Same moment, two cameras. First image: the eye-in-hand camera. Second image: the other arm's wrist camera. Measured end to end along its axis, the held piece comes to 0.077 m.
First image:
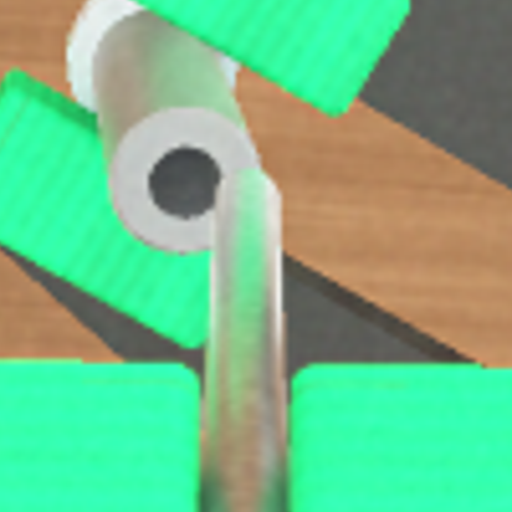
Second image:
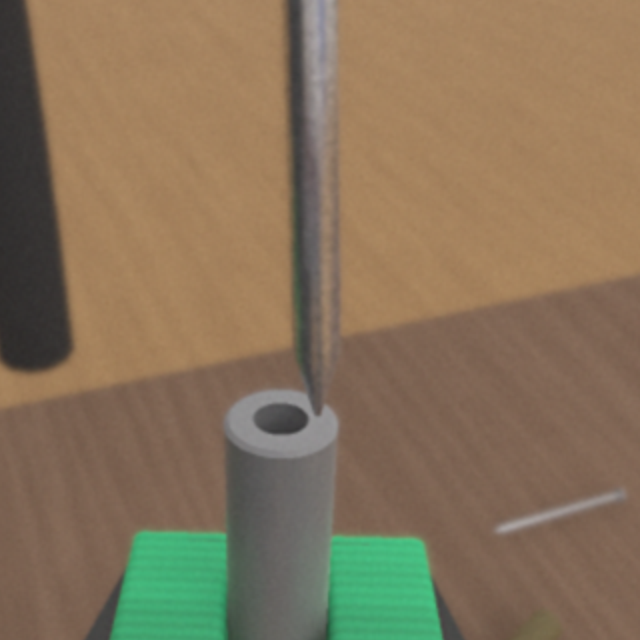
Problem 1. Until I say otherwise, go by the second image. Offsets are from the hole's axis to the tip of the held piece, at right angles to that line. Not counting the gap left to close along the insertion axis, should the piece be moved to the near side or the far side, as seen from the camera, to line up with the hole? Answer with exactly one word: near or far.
far
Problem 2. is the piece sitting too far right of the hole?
yes
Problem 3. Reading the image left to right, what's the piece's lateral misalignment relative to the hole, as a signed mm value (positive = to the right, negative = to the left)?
+2.8 mm
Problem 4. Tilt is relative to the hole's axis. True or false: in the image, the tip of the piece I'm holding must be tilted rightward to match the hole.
False
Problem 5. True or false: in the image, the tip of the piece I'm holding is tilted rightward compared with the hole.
True
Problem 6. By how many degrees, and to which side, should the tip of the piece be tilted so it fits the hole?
3° to the left
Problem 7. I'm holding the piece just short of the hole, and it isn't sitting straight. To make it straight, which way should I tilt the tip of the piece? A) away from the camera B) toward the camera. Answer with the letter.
A
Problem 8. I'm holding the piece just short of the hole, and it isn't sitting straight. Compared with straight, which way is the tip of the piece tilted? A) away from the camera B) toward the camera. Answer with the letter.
B
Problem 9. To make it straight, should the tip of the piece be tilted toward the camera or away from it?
The tip should be tilted 5° away from the camera.
